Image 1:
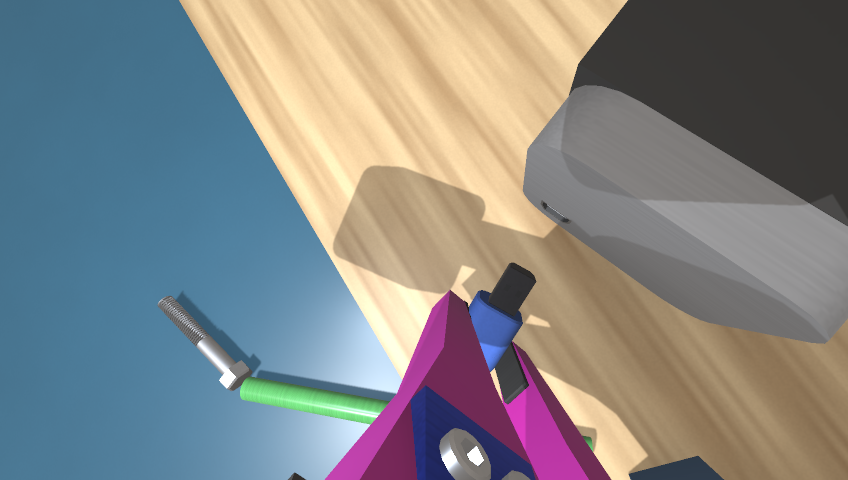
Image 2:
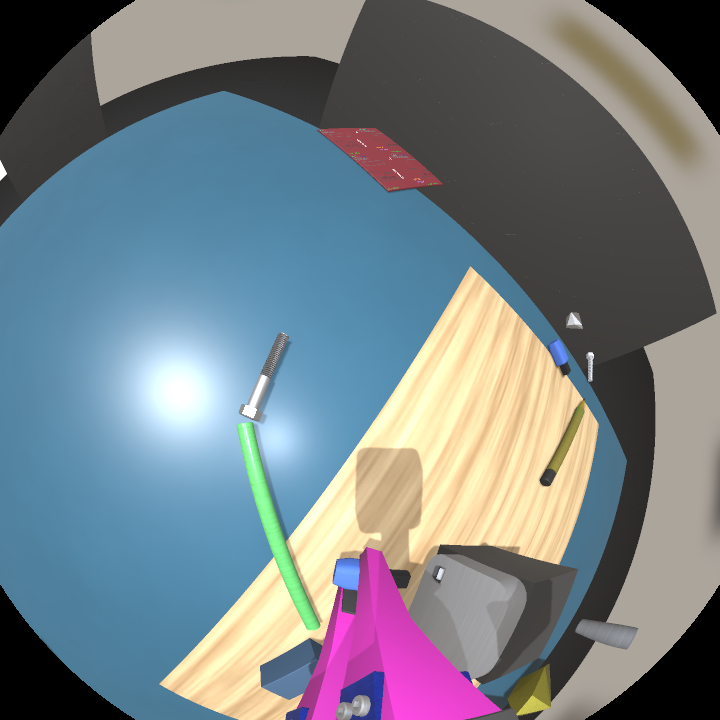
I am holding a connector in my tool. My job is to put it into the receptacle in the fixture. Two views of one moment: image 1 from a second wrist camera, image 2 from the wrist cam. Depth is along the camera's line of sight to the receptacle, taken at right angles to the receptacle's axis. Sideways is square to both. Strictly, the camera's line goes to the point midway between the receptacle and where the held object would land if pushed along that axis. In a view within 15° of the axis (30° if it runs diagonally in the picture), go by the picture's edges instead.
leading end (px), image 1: (522, 269)
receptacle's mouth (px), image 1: (555, 213)
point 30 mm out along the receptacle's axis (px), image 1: (487, 297)
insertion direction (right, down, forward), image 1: [0.62, -0.79, -0.05]
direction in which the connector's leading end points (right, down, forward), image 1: [0.46, -0.85, -0.24]
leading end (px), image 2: (407, 578)
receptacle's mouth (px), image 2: (438, 573)
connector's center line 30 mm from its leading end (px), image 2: (344, 572)
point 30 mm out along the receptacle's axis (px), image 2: (386, 571)
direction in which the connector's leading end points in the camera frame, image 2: [0.98, 0.20, 0.01]
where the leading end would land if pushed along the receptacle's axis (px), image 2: (436, 578)
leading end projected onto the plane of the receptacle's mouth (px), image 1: (563, 218)
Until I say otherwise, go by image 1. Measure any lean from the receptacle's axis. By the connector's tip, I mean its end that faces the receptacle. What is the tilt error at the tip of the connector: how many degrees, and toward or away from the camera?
13° toward the camera
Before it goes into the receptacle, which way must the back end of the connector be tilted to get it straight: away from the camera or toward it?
The back end must be tilted 13° toward the camera.
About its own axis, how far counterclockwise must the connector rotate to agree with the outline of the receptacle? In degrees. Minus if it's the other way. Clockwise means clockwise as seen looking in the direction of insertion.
+11
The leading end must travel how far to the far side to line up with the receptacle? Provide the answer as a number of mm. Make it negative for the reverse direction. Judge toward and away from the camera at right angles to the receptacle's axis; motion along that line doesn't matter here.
+0.5
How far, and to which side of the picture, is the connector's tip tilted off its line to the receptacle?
7° to the left
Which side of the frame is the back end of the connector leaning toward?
Right
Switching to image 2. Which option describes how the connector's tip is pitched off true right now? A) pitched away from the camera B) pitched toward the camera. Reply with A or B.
B
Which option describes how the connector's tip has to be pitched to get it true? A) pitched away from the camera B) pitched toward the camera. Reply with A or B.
A
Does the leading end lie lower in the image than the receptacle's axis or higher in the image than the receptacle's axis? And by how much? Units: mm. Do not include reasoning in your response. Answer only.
lower, 2.7 mm
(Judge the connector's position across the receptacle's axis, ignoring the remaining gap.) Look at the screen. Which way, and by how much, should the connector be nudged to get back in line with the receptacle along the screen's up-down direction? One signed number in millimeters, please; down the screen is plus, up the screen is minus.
-2.7 mm
